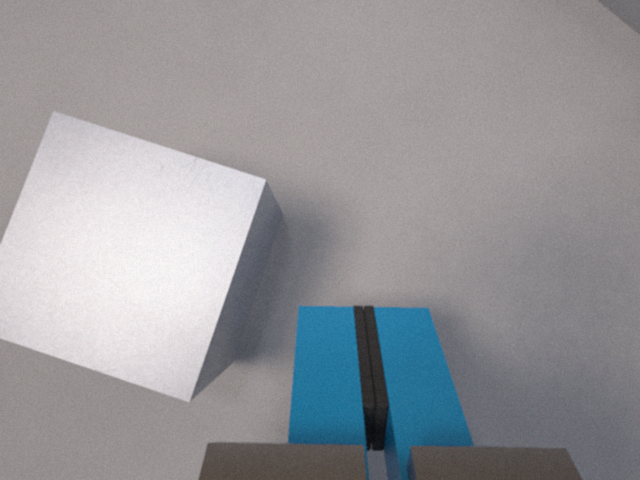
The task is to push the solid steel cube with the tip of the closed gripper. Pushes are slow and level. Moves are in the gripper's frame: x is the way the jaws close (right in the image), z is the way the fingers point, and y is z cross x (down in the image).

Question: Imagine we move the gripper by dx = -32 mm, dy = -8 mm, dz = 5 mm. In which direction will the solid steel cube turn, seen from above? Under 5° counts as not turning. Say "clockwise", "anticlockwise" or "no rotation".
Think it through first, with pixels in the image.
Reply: The push goes from (361, 325) to (225, 281).
In the image, it goes mostly left.
The center of mass is at (159, 258).
The push's line passes through the center of mass.
Pushing left, through the center of mass, slides it with almost no turn.
Answer: no rotation
